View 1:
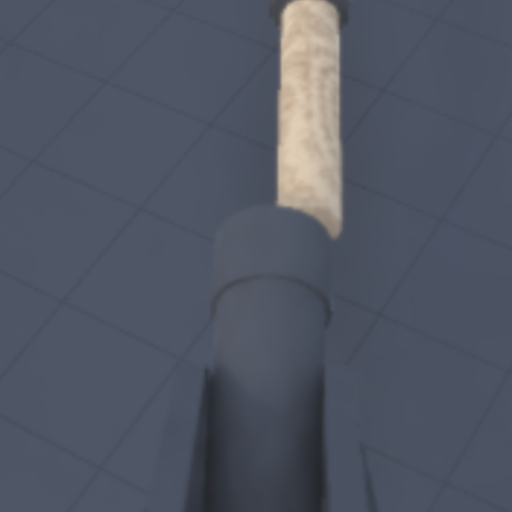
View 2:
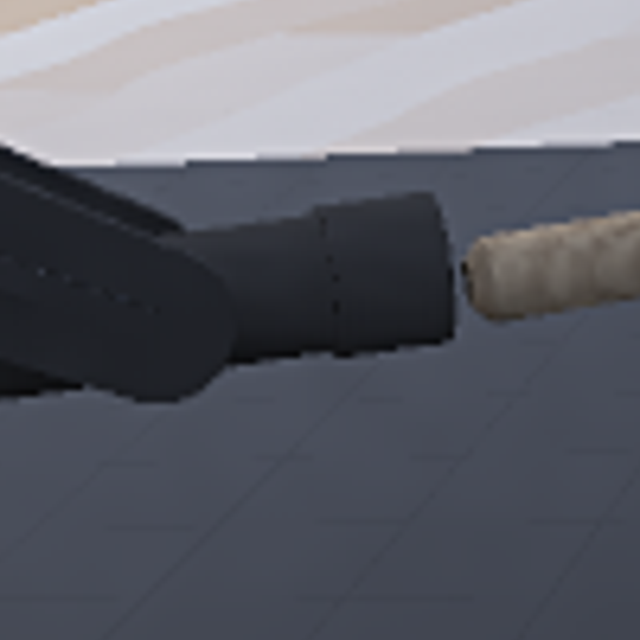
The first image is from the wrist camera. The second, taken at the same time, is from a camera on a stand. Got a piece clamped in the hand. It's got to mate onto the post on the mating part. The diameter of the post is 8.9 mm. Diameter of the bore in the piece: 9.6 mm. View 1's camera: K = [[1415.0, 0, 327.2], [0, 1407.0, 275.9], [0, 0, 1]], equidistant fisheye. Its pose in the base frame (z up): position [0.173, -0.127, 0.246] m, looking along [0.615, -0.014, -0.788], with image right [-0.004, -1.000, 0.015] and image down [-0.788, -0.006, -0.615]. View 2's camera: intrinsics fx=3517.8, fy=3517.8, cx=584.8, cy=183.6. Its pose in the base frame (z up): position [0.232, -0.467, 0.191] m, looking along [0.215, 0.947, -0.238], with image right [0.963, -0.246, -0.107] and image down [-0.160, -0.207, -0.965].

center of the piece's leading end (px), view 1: (273, 242)
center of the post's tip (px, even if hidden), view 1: (308, 237)
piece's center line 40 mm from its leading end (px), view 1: (263, 497)
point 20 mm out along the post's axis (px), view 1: (308, 357)
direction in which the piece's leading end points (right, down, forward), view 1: [0.01, -0.77, 0.63]
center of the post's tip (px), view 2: (467, 284)
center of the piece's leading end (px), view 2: (440, 266)
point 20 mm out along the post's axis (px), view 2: (274, 317)
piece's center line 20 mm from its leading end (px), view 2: (248, 293)
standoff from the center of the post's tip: 1.7 mm
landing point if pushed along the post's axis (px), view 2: (456, 263)
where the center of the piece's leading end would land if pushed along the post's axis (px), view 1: (274, 232)
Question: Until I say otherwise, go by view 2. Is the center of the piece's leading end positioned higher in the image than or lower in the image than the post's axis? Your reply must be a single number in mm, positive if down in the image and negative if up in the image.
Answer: -2.3
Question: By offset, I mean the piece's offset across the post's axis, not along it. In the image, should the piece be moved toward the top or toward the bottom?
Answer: Bottom
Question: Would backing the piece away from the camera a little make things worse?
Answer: Yes
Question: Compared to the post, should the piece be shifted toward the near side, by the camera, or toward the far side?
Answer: Toward the near side, 4.3 mm.
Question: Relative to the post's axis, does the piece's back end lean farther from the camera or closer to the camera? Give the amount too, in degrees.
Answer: 0 degrees
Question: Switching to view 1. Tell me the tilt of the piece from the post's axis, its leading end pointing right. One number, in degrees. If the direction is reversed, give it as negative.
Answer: 1
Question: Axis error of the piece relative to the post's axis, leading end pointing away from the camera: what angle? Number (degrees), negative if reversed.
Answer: 1
